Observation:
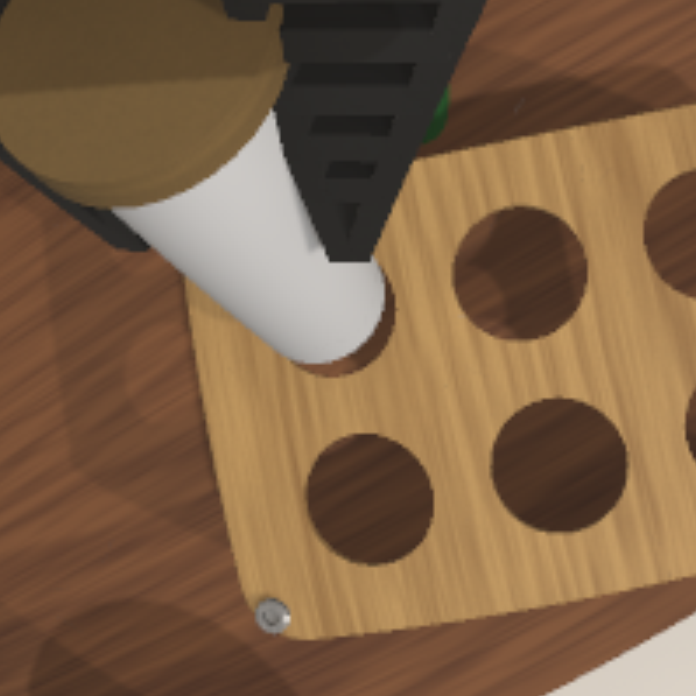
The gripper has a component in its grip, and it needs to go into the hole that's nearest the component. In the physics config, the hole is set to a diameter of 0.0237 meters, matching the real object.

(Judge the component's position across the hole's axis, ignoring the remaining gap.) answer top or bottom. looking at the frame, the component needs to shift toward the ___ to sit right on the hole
bottom
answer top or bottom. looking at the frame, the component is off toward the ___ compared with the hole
top
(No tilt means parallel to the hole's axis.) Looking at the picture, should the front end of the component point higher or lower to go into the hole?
higher
